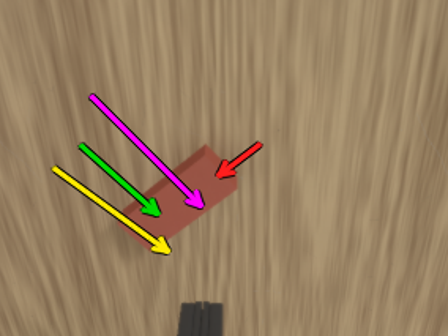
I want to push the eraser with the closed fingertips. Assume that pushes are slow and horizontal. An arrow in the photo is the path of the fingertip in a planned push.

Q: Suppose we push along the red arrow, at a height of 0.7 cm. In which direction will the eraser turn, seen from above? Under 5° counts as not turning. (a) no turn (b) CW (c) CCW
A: a
